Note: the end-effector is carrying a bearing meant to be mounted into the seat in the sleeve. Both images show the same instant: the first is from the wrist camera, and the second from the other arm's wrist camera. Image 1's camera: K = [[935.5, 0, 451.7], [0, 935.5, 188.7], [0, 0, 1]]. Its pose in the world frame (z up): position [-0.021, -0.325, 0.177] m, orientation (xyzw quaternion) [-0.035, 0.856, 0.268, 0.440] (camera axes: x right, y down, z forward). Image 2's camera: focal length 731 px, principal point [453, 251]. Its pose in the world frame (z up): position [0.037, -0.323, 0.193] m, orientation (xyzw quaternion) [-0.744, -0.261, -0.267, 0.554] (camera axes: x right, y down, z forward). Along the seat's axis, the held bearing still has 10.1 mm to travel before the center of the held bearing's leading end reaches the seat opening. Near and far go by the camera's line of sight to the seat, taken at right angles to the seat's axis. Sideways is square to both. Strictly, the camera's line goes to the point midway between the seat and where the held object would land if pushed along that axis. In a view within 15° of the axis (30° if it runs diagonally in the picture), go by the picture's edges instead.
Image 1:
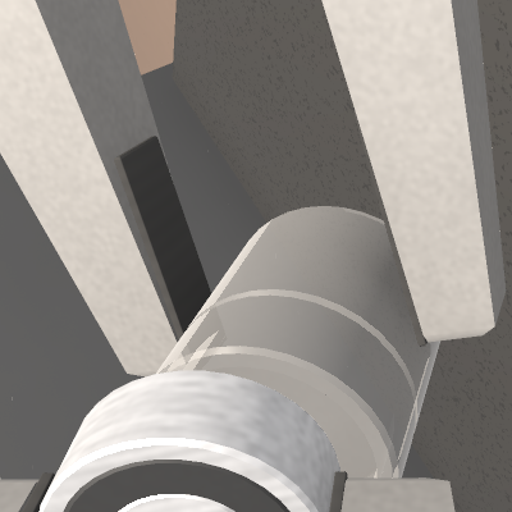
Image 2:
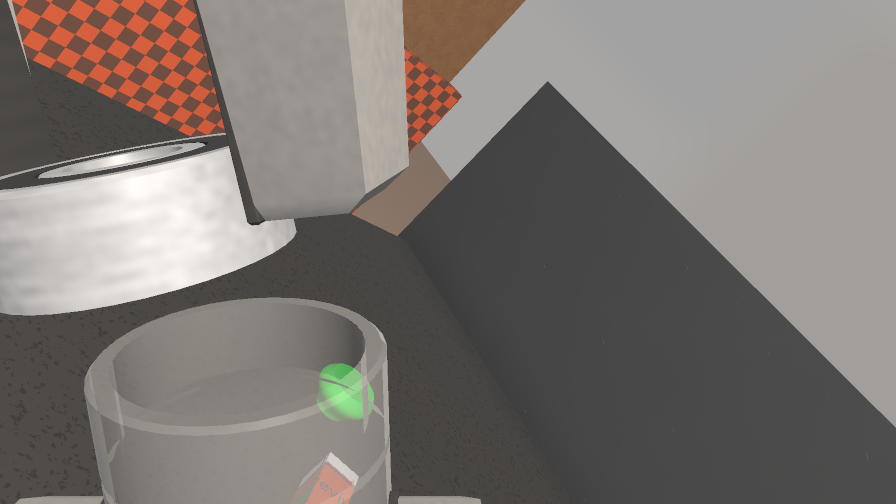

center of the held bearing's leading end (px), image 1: [207, 476]
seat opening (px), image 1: [263, 461]
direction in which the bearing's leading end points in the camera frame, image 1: [0.00, -0.46, 0.89]
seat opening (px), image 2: [242, 350]
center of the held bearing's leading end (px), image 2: [153, 259]
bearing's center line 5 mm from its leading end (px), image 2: [130, 180]
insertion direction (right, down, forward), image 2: [0.00, 0.95, 0.32]
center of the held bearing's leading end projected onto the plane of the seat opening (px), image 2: [173, 402]
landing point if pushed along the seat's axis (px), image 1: [259, 381]
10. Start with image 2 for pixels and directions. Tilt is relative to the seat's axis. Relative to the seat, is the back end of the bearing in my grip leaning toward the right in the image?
No
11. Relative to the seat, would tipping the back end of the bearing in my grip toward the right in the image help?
Yes
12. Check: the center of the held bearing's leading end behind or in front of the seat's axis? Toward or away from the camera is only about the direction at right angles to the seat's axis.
in front
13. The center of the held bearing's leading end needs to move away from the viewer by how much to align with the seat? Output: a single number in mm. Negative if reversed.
6.3
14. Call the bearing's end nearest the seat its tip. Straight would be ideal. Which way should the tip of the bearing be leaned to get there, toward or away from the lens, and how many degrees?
Away from the lens, 6°
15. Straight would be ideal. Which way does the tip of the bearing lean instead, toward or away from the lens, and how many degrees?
Toward the lens, 6°
